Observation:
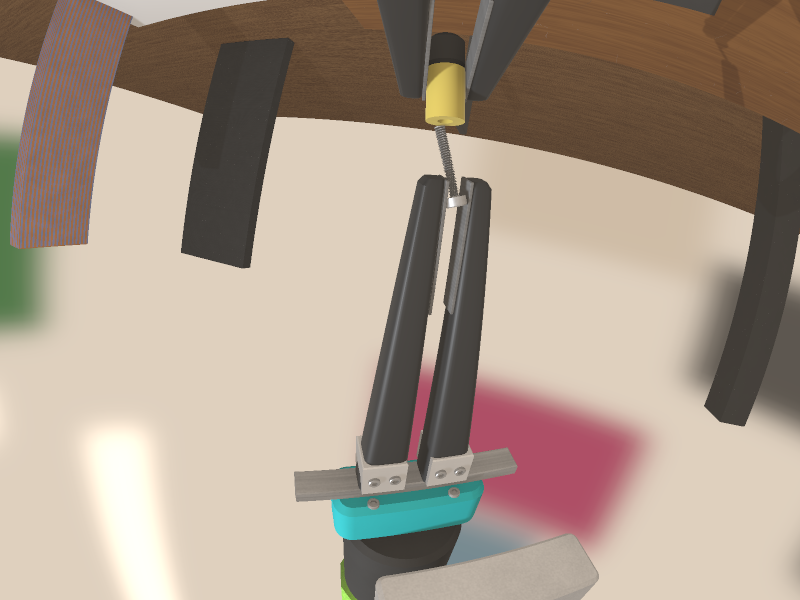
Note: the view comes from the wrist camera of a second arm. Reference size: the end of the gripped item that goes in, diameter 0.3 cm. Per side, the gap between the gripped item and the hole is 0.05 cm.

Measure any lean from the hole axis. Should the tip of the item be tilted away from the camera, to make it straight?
Yes
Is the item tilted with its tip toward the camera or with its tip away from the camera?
It's tilted 5° with its tip toward the camera.
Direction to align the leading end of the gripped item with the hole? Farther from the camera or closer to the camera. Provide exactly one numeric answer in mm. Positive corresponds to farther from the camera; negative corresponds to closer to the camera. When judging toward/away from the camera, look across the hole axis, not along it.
-3.8
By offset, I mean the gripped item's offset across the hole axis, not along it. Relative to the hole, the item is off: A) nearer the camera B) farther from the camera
B
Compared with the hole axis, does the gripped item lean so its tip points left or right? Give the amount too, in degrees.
Left, 13°
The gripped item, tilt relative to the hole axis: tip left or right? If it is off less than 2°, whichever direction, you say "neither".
Left
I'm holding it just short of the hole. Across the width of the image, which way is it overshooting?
To the left.
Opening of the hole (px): (445, 121)
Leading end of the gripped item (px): (439, 126)
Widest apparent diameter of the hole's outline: 16 px
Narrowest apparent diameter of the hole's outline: 4 px
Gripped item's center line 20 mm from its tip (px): (455, 200)
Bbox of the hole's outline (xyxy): [437, 119, 453, 123]
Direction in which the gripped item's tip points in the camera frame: [-0.21, -0.95, -0.23]
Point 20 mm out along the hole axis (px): (443, 198)
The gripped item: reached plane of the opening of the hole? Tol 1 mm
Yes
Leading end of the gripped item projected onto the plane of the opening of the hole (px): (439, 124)
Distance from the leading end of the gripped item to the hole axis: 4.1 mm
